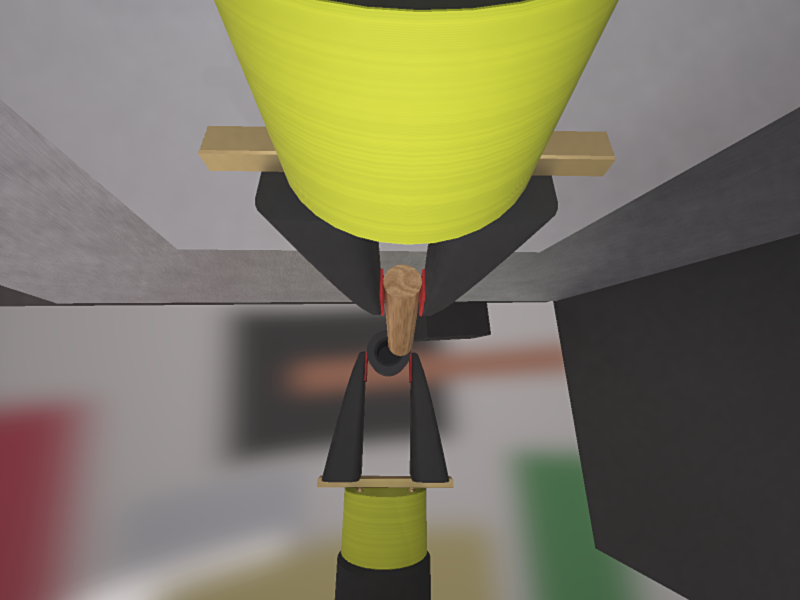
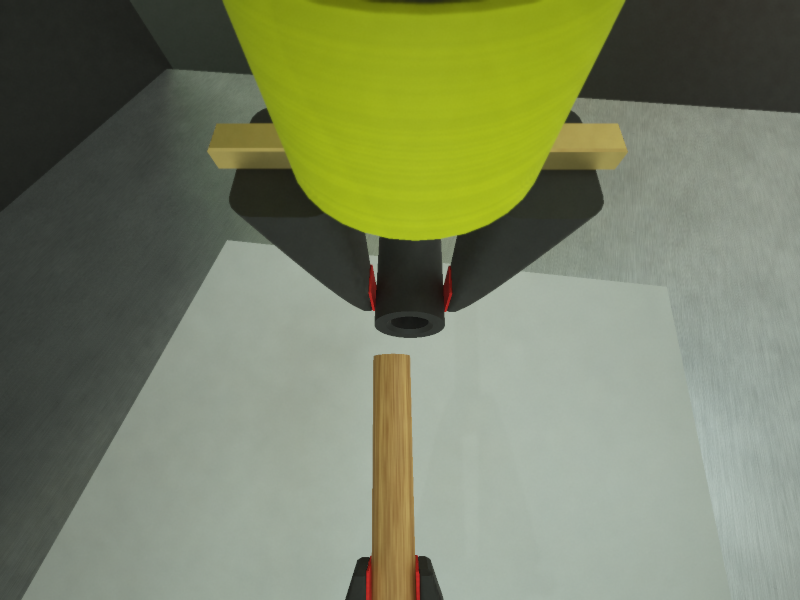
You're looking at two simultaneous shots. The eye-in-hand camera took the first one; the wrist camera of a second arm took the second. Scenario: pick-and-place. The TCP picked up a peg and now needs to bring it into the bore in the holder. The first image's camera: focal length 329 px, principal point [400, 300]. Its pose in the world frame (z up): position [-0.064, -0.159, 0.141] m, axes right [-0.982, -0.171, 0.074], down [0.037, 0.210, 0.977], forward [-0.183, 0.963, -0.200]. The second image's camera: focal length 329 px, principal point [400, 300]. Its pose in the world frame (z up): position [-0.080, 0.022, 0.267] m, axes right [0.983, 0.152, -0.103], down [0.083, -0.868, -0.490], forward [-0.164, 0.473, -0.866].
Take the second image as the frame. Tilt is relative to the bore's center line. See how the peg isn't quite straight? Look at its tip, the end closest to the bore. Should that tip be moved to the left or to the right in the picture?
Right

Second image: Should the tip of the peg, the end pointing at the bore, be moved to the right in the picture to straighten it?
Yes

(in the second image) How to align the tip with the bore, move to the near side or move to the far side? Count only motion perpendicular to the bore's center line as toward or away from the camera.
Near side

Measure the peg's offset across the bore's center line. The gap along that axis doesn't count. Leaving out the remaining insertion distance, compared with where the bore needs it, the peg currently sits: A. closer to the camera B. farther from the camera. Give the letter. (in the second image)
B

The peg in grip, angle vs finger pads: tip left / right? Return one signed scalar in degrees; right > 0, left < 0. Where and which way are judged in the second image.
0

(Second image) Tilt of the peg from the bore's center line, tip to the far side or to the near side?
Near side

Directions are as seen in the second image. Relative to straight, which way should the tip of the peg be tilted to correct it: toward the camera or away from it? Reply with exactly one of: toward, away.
away

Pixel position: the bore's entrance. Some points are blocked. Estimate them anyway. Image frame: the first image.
[388, 351]

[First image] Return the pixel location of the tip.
[400, 344]

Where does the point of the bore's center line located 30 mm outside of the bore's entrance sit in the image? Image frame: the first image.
[389, 346]

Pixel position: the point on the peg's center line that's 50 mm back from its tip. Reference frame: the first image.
[401, 318]

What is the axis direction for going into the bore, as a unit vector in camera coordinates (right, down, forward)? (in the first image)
[-0.04, 0.25, 0.97]

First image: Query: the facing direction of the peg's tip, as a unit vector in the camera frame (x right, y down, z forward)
[-0.01, 0.41, 0.91]

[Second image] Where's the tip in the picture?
[391, 356]

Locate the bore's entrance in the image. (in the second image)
[409, 325]

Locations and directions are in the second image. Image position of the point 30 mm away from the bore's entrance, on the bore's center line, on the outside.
[409, 392]

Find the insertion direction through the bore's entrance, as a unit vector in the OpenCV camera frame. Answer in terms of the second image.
[0.02, -0.90, 0.44]

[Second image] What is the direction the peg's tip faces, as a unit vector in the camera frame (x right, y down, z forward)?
[-0.02, -0.96, 0.30]

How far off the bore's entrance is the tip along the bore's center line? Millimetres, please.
13.4 mm

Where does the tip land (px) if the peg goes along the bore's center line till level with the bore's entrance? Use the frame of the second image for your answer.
[392, 328]

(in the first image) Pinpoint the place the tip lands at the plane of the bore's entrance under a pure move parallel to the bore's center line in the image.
[399, 346]

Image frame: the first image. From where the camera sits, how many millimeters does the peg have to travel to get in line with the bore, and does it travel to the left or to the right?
8.0 mm, to the left

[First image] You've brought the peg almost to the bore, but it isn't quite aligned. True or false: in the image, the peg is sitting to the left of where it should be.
False
